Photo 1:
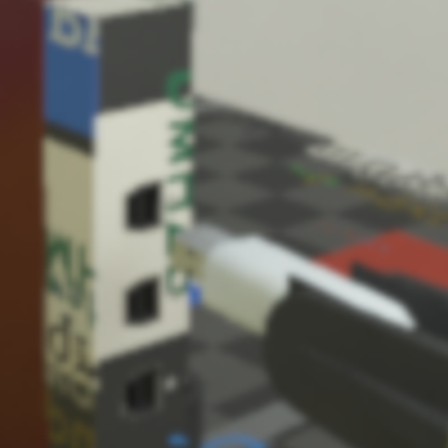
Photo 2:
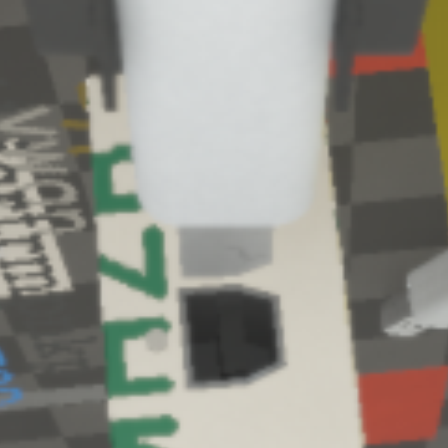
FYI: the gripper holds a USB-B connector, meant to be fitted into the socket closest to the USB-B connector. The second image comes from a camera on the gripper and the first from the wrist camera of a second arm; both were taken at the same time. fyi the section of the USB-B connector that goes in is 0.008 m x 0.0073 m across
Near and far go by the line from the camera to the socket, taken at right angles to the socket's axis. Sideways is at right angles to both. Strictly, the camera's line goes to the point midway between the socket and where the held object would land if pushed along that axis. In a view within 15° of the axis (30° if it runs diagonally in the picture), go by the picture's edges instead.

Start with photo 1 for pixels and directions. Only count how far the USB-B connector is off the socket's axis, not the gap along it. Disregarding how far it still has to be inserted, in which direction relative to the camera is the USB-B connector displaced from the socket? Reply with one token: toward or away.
away

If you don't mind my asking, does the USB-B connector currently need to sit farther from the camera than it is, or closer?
closer

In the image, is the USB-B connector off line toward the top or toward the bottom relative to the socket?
Toward the bottom

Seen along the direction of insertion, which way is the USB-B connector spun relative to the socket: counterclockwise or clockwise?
It's spun clockwise.

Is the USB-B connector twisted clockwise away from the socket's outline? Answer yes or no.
Yes

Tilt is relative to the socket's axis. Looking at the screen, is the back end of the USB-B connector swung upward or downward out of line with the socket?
downward

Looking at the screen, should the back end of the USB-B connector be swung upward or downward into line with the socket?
upward

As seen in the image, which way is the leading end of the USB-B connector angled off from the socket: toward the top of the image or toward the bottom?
top
